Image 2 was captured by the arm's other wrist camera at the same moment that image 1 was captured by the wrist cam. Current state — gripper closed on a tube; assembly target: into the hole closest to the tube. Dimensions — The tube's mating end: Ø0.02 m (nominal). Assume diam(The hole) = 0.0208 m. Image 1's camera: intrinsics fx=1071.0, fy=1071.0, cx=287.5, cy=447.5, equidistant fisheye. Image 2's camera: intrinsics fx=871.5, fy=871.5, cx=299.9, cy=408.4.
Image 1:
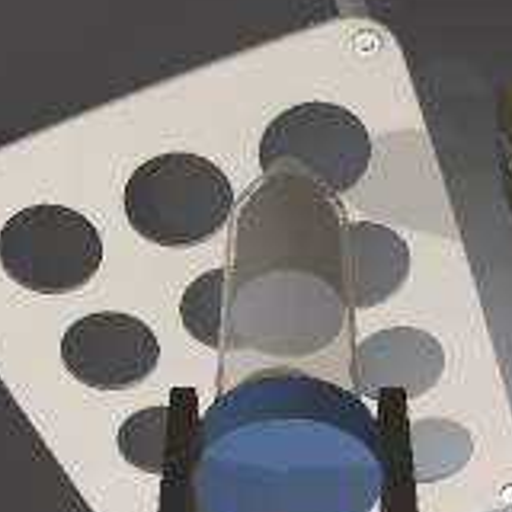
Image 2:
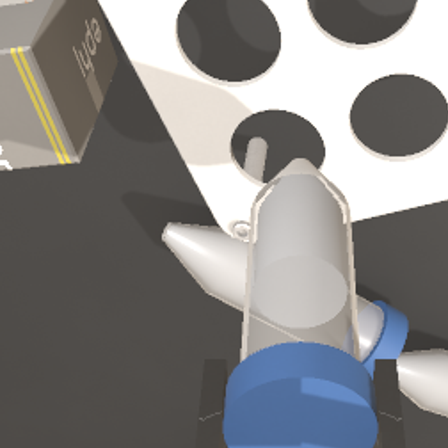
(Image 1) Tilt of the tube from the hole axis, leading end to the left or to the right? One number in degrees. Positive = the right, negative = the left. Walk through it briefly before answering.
Leading end at [288, 167]
50 mm back along its center line: [288, 353]
If it were straight, that would be at [313, 331]
The difference has a component of 29.9 px to the left
At about 7.03 px/mm, that's 29.9 / 7.03 = 4.3 mm
Its tail end leans asin(4.3 / 50) = 5° that way, so its leading end points to the right
Answer: +5

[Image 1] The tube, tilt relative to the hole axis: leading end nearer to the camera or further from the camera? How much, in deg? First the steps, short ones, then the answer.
If it were straight, the tube would be seen about 28° from end-on
It's seen about 32° from end-on
Its tail end leans 32 - 28 = 4° further from the camera, so its leading end points nearer to the camera
Answer: nearer, 4°

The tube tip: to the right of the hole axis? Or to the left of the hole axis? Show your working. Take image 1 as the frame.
Leading end at [288, 167], hole at [314, 152]
Gap along the axis ≈ 5.5 mm
Pushed straight in, it lands at [285, 153]
Its miss has a component of 28.8 px to the left
Scale that way ≈ 5.46 px/mm
Offset = 28.8 / 5.46 = 5.3 mm
Answer: left
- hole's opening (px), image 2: [277, 152]
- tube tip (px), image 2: [300, 168]
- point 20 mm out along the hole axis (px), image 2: [268, 211]
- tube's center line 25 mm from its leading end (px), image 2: [300, 238]
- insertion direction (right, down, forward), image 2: [0.07, -0.78, 0.62]
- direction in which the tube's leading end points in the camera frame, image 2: [0.00, -0.73, 0.68]
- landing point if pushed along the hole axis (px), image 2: [302, 152]
